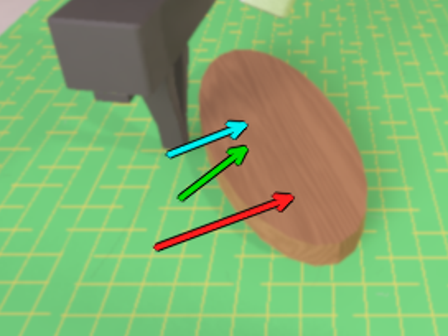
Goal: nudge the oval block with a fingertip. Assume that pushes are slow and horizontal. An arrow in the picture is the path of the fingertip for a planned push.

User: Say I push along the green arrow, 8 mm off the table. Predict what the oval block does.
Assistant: It slides along with almost no turn.
